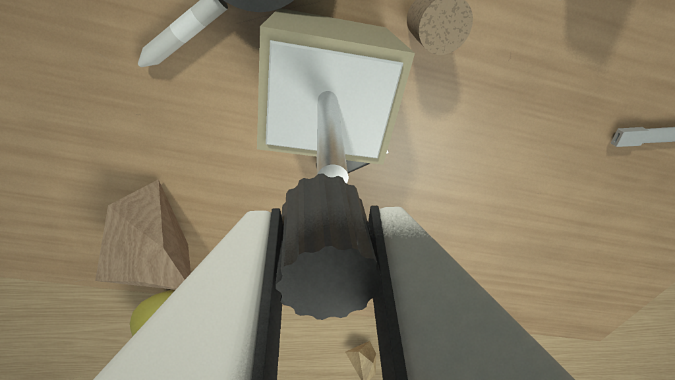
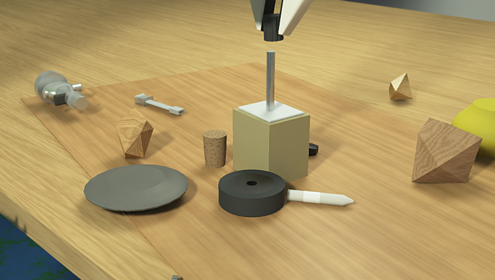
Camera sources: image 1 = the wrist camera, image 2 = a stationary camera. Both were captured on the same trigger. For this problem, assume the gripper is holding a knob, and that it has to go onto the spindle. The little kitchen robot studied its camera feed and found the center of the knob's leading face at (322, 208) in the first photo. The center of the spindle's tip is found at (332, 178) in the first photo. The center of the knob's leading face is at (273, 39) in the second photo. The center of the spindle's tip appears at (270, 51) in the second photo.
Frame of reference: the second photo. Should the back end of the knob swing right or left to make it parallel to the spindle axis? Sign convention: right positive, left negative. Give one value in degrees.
3
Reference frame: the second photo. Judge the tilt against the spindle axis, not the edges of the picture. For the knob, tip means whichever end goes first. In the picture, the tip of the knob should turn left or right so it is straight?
left
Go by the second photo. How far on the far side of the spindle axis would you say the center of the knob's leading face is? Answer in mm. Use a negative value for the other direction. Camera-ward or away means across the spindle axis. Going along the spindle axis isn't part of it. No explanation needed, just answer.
-1.0
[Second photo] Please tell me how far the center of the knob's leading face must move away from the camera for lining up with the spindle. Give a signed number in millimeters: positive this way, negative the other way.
1.0
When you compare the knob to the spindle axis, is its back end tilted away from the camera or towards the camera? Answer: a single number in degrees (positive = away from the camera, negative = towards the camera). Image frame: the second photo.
0
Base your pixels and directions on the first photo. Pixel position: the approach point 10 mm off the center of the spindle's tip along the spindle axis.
(334, 205)
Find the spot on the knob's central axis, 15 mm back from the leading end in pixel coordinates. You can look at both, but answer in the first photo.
(328, 263)
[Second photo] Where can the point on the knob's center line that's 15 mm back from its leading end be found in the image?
(273, 21)
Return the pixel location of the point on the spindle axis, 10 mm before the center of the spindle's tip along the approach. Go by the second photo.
(271, 39)
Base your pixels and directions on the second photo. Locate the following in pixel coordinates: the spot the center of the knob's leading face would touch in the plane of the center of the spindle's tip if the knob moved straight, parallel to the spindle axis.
(273, 51)
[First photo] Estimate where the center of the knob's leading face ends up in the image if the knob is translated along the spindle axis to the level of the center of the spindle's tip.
(322, 181)
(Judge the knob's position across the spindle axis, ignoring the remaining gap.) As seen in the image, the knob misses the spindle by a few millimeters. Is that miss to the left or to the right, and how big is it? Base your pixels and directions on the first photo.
To the left, 2.3 mm
